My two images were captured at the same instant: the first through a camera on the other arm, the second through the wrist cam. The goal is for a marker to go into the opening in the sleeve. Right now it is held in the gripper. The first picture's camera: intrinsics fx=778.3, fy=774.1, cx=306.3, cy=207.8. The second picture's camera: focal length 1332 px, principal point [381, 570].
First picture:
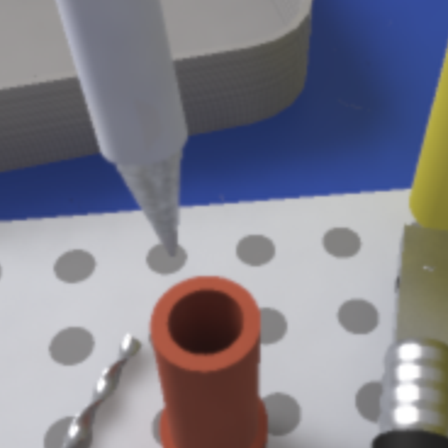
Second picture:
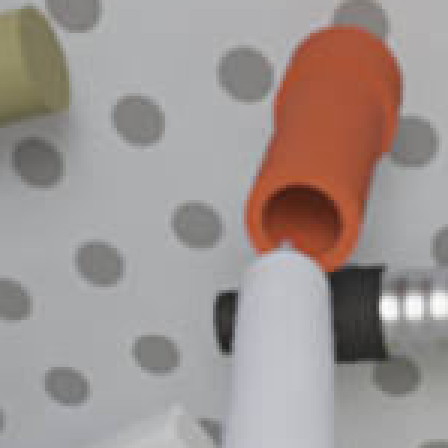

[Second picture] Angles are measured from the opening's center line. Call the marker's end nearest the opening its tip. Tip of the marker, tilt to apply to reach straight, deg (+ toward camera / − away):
12.1°
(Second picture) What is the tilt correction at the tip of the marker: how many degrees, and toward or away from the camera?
12.1° toward the camera
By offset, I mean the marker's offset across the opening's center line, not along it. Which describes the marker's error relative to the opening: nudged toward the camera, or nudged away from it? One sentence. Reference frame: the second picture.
It's nudged toward the camera.
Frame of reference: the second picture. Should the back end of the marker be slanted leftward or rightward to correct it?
It should be slanted leftward.
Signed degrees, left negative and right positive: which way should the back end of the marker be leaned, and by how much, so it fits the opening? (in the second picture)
-4.8°
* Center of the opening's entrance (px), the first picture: [205, 321]
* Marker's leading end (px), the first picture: [172, 254]
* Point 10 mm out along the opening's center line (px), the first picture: [203, 288]
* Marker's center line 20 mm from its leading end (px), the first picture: [145, 144]
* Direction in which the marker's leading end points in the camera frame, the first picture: [0.07, 0.76, 0.65]
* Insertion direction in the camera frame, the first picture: [-0.06, 0.63, 0.78]
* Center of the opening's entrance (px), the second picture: [301, 222]
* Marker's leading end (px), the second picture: [285, 246]
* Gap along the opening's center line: 17 mm
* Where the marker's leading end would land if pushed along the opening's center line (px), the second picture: [302, 194]
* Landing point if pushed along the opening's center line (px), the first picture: [180, 313]
